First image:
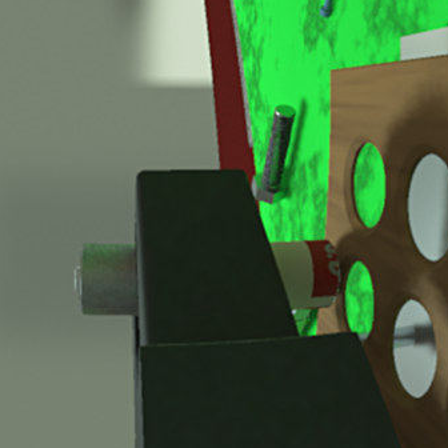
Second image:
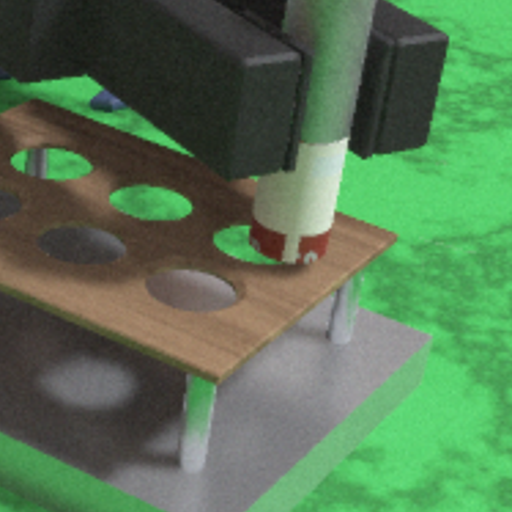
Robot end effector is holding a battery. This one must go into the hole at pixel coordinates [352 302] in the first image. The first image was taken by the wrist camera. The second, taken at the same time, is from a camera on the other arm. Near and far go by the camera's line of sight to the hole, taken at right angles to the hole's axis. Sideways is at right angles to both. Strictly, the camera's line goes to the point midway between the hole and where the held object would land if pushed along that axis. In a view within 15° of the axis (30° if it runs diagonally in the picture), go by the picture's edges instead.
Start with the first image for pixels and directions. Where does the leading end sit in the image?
[327, 273]
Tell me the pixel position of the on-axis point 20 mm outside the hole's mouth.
[255, 309]
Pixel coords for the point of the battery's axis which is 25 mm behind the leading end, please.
[208, 279]
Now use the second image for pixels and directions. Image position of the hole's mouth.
[257, 237]
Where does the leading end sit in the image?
[287, 245]
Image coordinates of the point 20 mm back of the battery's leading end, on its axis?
[305, 141]
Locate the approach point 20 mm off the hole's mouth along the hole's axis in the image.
[274, 136]
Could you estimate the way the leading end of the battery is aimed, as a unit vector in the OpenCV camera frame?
[-0.11, 0.80, 0.59]
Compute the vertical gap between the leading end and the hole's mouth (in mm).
2.9
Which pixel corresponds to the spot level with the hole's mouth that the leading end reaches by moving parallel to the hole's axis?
[284, 259]
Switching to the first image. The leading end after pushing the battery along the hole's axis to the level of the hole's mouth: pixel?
[340, 272]
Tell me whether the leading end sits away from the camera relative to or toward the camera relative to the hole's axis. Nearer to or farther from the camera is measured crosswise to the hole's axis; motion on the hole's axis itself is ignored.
Away
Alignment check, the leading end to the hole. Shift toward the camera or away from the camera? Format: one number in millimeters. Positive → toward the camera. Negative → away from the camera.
+6.0
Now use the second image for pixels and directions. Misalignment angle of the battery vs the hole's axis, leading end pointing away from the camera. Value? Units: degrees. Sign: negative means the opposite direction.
0
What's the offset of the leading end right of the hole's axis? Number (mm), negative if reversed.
+5.6
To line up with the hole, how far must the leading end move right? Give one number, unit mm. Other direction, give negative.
-5.6
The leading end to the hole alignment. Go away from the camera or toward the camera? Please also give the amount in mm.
6.7 mm away
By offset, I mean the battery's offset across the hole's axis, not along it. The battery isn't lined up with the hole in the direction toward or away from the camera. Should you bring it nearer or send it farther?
Farther
